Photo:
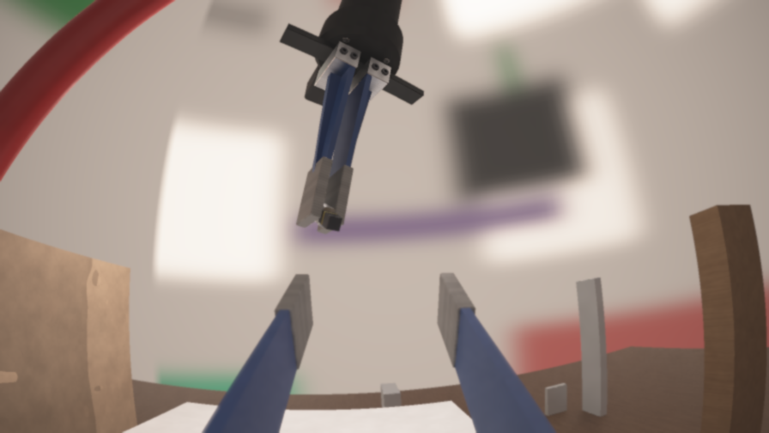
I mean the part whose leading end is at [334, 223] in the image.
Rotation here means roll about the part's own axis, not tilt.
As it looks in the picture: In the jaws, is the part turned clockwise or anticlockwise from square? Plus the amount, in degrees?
anticlockwise, 6 degrees
